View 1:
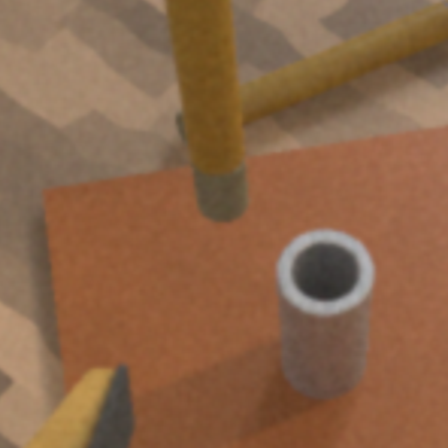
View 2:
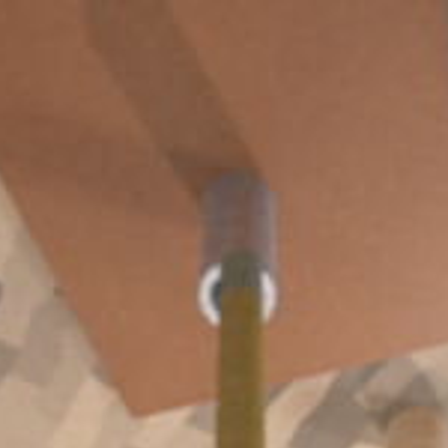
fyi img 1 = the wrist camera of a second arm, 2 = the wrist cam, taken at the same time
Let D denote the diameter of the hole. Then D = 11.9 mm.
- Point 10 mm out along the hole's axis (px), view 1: [325, 238]
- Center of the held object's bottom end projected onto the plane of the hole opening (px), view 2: [242, 221]

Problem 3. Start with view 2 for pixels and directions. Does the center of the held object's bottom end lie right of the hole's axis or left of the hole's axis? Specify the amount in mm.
Right, 0.8 mm
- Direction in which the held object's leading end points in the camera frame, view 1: [-0.01, 0.41, 0.91]
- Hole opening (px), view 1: [325, 270]
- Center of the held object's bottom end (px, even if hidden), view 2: [241, 266]
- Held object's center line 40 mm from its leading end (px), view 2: [240, 410]
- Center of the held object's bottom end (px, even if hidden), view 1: [223, 204]
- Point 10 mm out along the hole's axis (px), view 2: [235, 328]
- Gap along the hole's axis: 14.5 mm
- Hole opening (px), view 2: [236, 298]

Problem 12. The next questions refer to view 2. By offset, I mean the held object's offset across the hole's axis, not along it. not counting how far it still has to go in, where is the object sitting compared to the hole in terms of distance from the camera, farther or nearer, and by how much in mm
nearer, 16.9 mm

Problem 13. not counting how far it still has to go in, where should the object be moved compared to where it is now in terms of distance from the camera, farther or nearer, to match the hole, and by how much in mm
farther, 16.9 mm
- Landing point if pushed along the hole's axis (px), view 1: [230, 253]

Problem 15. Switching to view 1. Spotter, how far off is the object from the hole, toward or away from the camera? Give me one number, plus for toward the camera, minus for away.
-4.6 mm

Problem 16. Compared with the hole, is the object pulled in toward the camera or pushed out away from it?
Pushed out

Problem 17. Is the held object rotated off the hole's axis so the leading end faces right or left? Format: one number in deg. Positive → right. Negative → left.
0

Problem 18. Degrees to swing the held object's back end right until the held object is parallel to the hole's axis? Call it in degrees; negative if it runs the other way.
0
